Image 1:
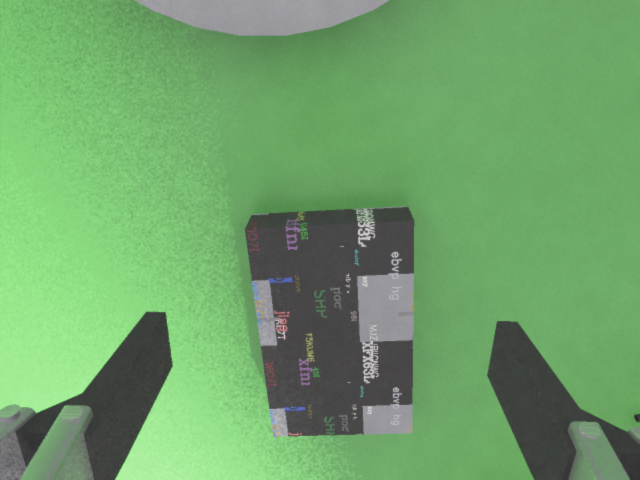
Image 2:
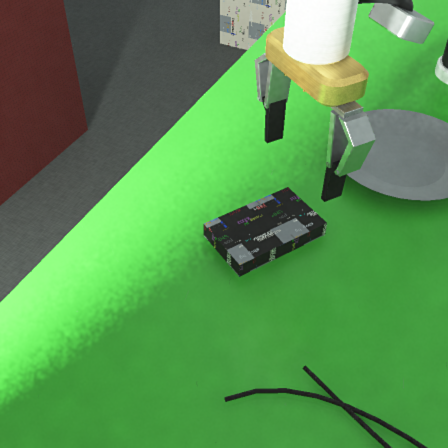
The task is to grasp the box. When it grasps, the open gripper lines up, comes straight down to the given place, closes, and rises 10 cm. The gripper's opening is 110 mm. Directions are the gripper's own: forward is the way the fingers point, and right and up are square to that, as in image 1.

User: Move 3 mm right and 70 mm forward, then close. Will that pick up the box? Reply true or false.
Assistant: true

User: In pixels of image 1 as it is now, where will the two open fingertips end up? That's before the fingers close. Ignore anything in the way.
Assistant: (221, 255) and (453, 261)

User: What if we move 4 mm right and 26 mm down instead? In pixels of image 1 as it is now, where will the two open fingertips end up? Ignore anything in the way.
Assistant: (186, 400) and (491, 409)

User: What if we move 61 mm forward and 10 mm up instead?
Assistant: (210, 243) and (454, 249)
